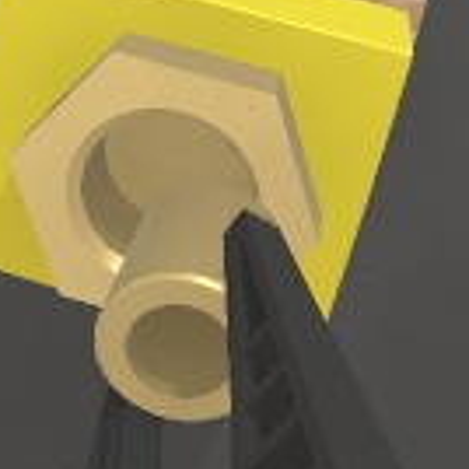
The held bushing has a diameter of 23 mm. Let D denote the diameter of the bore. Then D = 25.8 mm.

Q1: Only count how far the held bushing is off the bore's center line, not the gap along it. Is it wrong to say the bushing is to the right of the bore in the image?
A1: No
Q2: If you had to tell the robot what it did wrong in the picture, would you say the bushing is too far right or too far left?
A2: I'd say it's too far right.
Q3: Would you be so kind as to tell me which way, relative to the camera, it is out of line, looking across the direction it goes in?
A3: Away from the camera
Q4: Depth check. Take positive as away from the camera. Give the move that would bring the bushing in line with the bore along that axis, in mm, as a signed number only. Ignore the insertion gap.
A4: -5.4
